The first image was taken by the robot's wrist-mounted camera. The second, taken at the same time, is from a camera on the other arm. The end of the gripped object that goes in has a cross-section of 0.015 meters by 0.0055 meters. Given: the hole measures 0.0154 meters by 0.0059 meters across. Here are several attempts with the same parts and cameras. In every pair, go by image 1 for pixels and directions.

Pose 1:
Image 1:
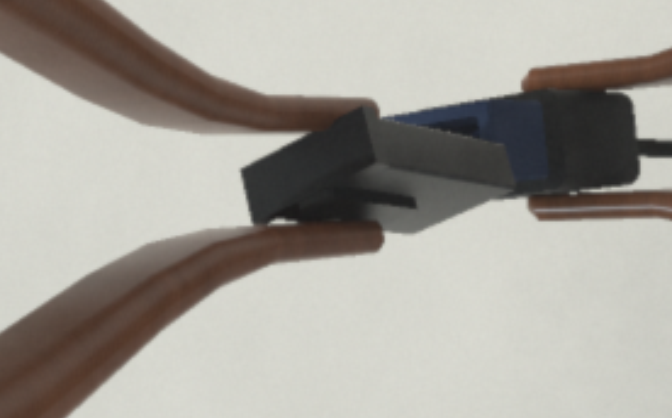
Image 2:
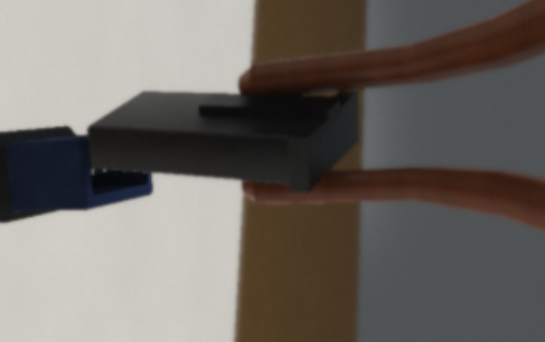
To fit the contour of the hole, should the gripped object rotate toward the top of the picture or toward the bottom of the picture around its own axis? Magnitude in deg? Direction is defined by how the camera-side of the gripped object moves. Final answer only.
Down, 15°
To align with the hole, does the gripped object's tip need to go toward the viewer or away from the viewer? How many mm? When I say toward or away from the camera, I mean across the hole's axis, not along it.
Away, 6.4 mm
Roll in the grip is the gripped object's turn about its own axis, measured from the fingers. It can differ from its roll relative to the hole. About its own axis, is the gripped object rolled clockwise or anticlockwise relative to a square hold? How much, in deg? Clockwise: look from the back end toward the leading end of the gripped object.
Anticlockwise, 20°

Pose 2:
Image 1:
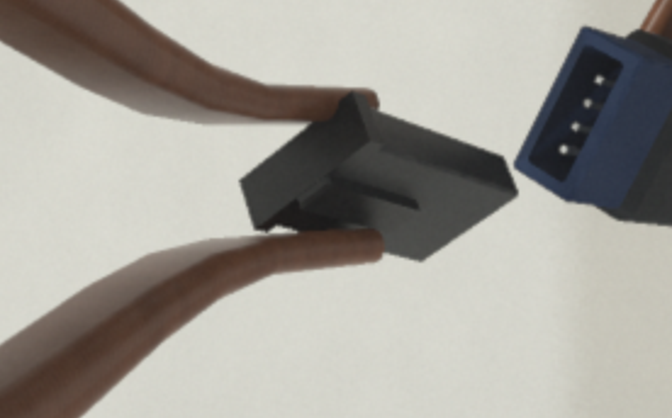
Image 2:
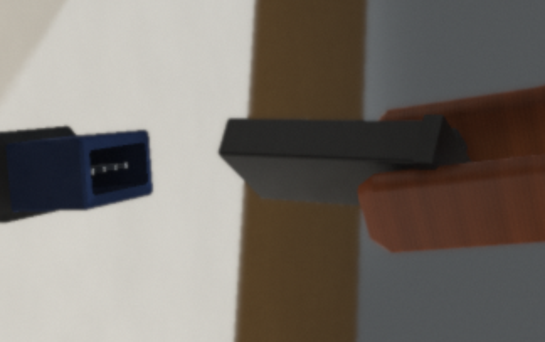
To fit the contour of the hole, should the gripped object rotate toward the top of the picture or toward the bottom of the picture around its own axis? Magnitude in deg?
Up, 30°
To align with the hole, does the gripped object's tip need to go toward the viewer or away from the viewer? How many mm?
Toward, 5.4 mm
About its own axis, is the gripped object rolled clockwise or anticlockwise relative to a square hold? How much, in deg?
Anticlockwise, 31°
